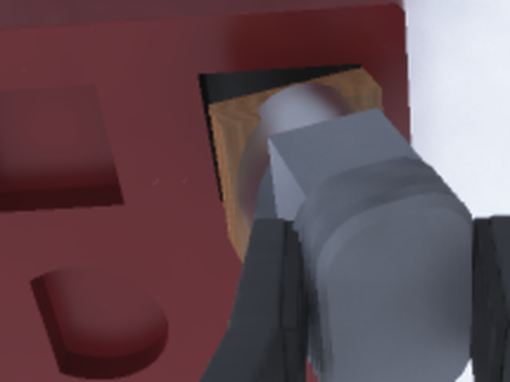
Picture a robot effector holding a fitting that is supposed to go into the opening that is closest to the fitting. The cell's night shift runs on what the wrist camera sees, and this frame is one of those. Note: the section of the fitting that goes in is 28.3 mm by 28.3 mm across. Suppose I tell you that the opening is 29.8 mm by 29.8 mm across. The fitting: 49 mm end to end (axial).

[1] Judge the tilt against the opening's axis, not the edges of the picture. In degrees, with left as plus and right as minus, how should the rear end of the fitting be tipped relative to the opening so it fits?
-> +21°
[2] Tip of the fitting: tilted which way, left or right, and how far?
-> 21° to the left
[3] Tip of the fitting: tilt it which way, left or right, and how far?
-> 21° to the right
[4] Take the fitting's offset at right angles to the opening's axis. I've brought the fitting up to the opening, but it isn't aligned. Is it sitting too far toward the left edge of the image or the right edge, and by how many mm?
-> The right edge, 1.0 mm
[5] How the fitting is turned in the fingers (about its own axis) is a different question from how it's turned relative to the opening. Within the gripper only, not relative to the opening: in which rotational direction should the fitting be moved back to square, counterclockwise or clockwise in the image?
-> Clockwise
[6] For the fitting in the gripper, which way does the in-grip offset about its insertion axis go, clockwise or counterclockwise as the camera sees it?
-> counterclockwise
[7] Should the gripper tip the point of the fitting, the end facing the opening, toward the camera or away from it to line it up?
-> Toward the camera
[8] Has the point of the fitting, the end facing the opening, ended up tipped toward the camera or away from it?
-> Away from it
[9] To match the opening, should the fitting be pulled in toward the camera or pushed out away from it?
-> Pushed out
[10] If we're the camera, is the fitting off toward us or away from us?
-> toward us
